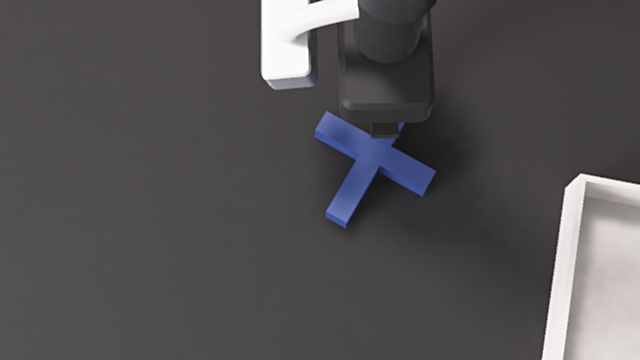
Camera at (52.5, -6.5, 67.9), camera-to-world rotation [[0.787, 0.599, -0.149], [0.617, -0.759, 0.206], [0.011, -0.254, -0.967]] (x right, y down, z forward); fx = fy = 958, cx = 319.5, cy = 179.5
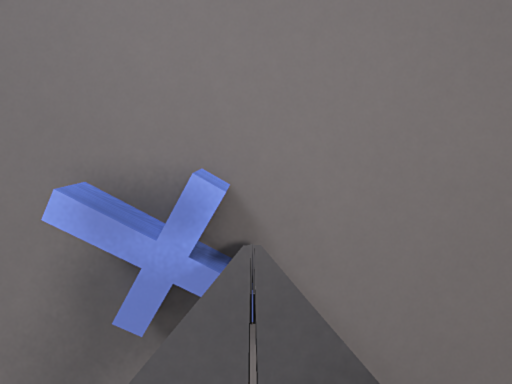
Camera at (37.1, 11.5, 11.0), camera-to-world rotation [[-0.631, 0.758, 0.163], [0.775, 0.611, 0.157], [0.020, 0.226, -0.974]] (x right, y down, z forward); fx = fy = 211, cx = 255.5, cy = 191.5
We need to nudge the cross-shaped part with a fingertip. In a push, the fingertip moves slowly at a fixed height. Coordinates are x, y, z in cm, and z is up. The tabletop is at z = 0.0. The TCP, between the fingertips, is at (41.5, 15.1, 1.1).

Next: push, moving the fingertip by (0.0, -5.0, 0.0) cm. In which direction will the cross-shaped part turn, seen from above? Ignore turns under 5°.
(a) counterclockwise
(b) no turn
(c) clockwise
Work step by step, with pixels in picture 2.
The push goes from (252, 255) to (171, 196).
In picture 2, it goes mostly left.
The center of mass is at (171, 253).
The push's line passes above the center of mass.
Pushing left, above the center of mass, turns it counterclockwise.
Answer: a
